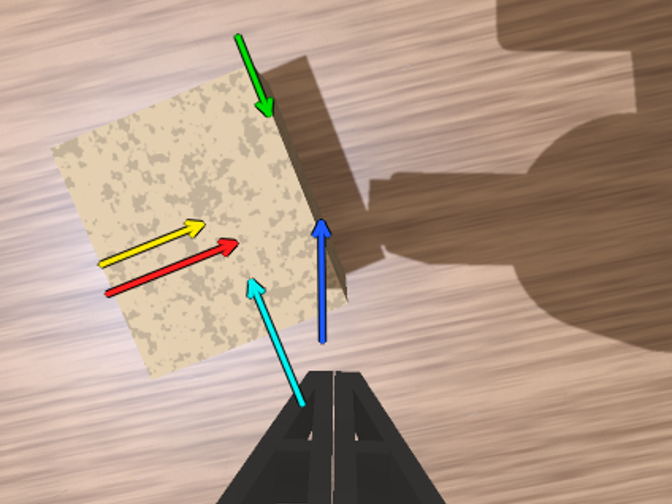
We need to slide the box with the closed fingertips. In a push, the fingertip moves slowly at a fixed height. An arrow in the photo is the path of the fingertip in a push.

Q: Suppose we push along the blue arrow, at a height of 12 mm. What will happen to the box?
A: It slides, and turns counterclockwise by about 20° (seen from above).

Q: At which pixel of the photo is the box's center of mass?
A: (215, 219)
